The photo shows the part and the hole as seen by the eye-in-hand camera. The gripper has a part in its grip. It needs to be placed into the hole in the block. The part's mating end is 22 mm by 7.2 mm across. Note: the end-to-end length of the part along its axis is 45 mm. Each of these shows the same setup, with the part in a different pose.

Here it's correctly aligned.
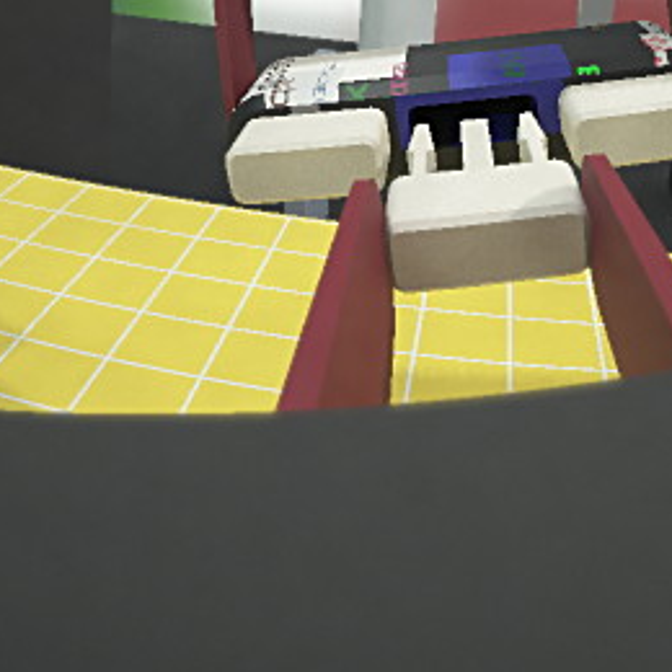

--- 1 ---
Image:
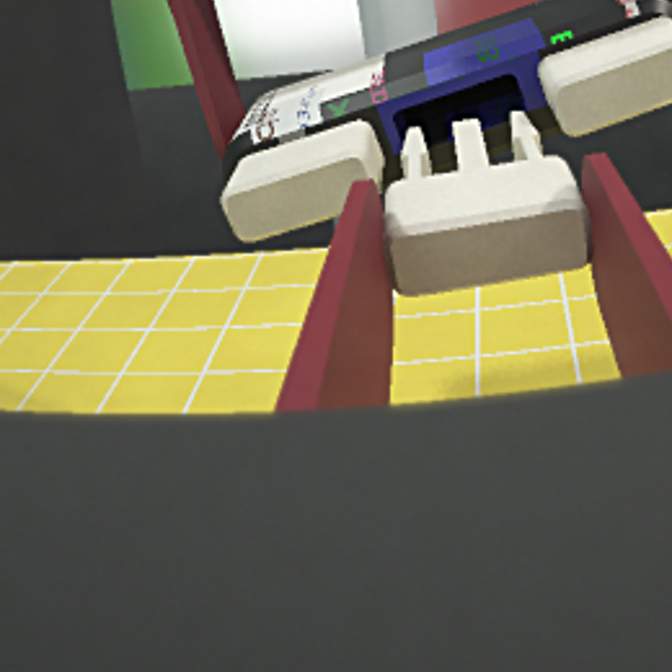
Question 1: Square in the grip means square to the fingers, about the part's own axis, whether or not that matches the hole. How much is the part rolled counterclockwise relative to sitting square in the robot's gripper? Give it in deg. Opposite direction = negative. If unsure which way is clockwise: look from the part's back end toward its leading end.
3
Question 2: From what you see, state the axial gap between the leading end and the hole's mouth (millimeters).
8 mm

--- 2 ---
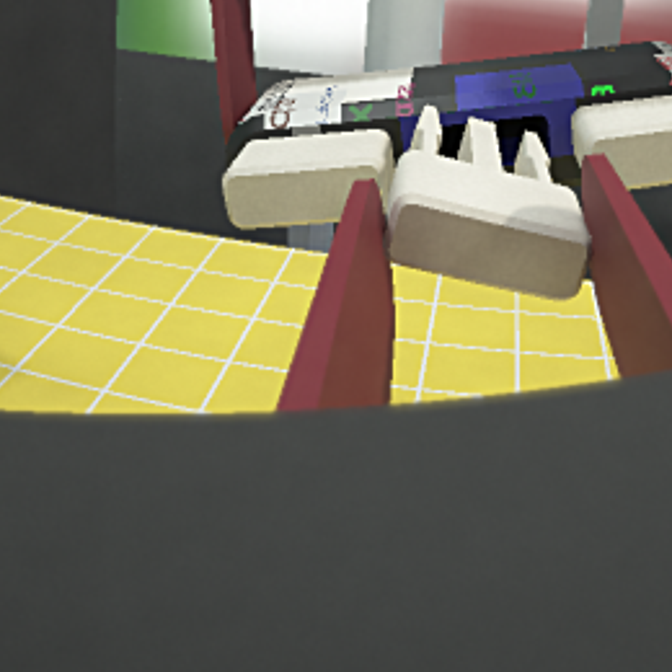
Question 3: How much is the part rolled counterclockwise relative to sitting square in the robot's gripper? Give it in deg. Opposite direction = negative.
-22
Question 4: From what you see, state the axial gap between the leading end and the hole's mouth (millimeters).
1 mm

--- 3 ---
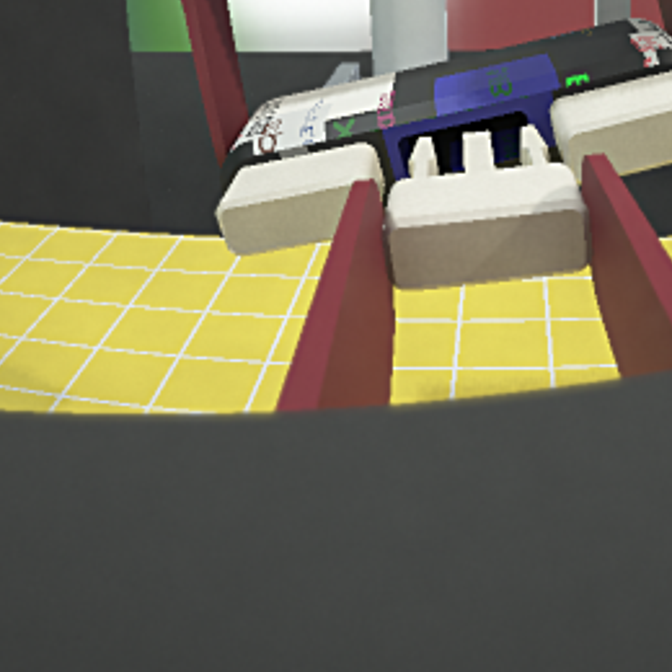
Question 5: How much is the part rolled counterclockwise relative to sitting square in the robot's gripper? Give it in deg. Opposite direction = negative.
0
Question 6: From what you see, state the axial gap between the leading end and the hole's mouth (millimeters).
4 mm

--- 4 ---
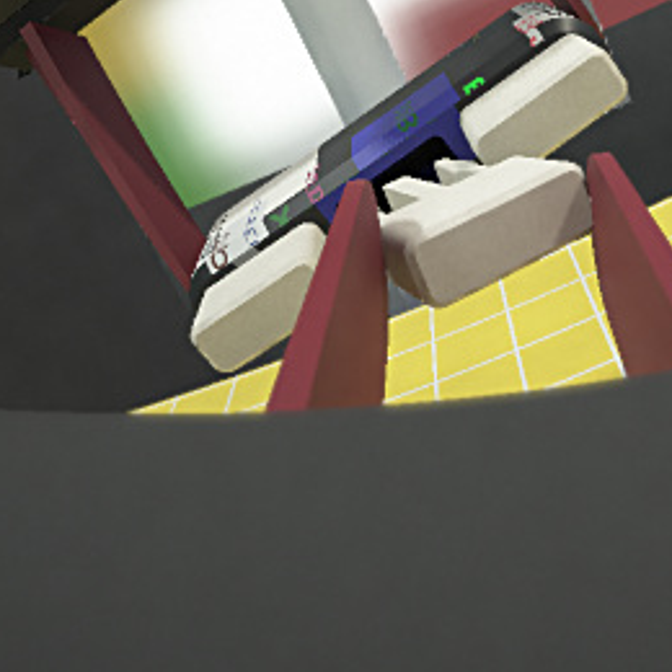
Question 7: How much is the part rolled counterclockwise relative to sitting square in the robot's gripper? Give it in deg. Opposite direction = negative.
15
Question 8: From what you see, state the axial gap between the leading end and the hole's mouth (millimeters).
6 mm

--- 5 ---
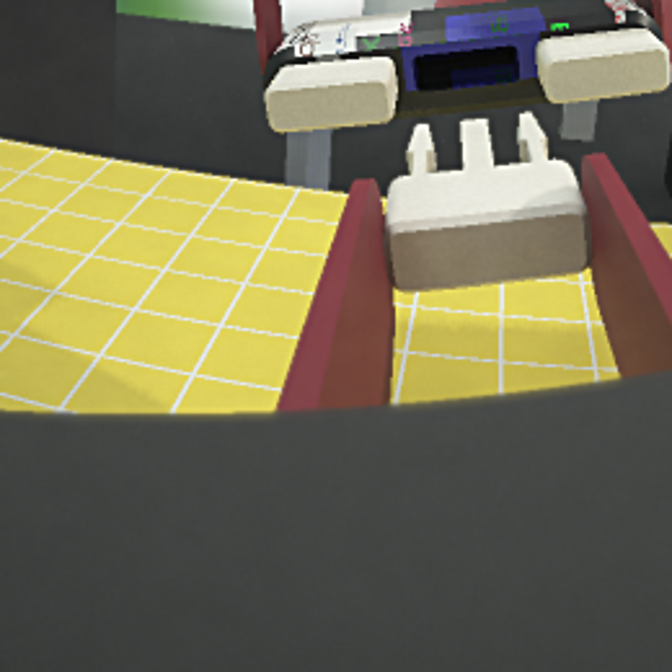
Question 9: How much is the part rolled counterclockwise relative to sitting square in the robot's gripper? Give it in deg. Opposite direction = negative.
0
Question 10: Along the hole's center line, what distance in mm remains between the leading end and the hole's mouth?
Unclear from nearly end-on: roughly 35 to 57 mm. A look from the side would settle it.
